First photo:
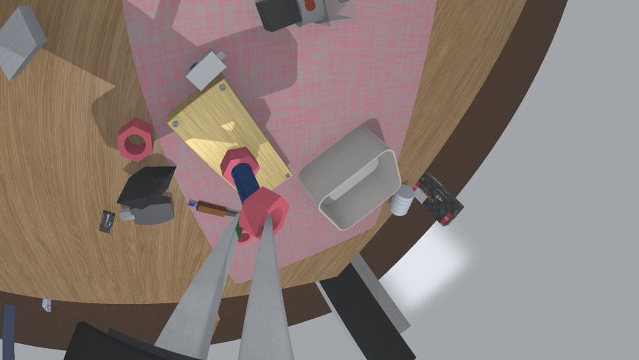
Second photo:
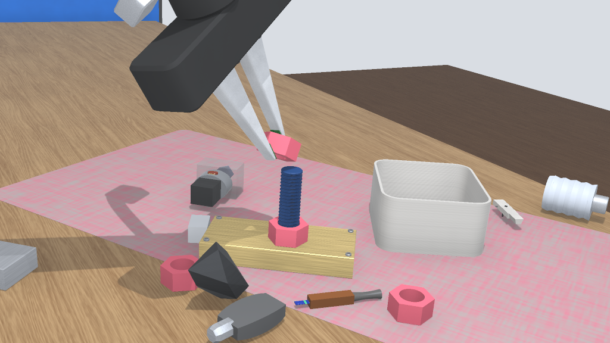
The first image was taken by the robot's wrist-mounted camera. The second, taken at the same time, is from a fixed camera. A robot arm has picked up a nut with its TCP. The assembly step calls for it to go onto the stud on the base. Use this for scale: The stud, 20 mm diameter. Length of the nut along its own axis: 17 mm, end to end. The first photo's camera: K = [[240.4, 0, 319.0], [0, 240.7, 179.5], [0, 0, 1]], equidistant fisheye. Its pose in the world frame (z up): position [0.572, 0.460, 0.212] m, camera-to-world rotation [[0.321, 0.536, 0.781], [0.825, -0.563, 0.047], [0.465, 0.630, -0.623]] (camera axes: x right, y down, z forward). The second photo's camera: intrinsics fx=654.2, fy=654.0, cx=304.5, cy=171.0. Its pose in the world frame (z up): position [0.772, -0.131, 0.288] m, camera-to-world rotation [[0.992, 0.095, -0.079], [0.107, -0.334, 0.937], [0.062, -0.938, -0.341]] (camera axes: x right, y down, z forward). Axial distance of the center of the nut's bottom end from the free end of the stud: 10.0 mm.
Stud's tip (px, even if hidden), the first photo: [257, 212]
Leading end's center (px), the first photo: [255, 209]
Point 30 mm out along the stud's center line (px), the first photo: [271, 241]
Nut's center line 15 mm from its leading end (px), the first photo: [271, 219]
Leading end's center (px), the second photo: [276, 155]
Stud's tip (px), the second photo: [291, 169]
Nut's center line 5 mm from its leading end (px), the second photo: [277, 150]
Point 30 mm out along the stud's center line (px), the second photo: [293, 137]
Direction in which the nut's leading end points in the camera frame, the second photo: [-0.30, 0.95, -0.13]
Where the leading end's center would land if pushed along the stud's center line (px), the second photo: [275, 166]
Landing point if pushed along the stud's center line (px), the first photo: [251, 200]
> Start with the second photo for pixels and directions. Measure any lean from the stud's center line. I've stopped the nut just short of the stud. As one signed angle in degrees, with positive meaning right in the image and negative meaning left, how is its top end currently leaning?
14°
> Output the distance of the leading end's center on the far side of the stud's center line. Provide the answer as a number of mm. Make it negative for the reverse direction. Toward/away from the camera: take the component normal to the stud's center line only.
5.7
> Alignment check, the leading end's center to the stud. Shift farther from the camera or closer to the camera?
Closer
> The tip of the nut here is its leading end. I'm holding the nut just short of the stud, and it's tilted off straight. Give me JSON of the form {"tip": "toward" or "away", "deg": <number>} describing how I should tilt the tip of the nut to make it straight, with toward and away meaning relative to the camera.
{"tip": "away", "deg": 27}
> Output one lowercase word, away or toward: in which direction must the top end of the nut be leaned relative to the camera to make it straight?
toward
